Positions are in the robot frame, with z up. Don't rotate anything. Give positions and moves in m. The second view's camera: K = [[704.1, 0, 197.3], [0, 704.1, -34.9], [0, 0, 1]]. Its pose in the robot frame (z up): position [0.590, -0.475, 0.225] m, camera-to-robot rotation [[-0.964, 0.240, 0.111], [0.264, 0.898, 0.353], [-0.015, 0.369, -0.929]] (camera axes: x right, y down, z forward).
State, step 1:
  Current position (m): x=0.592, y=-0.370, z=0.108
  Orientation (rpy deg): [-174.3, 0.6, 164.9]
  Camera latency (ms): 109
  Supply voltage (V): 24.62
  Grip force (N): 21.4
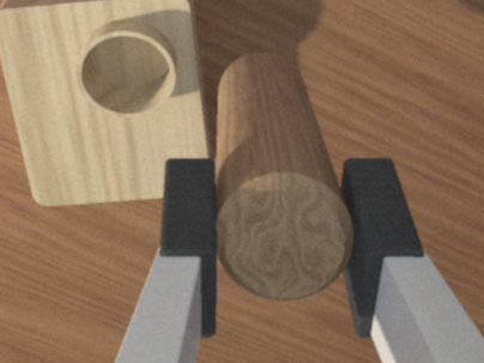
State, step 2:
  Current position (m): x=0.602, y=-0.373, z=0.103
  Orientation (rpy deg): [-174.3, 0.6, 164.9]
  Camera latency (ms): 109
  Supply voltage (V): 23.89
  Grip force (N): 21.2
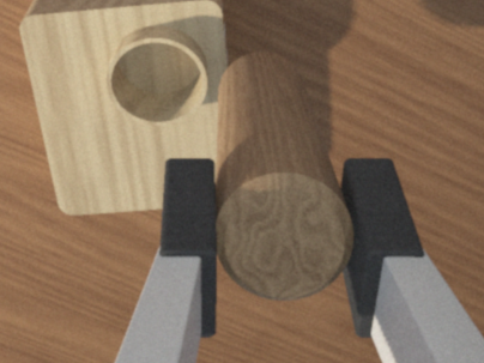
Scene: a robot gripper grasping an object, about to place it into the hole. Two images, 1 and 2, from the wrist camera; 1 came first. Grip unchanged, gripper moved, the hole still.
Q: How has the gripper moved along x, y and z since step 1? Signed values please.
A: x=0.010, y=-0.003, z=-0.005

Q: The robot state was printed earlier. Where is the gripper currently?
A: x=0.602, y=-0.373, z=0.103

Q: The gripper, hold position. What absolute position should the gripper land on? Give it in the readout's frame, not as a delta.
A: x=0.602, y=-0.373, z=0.103
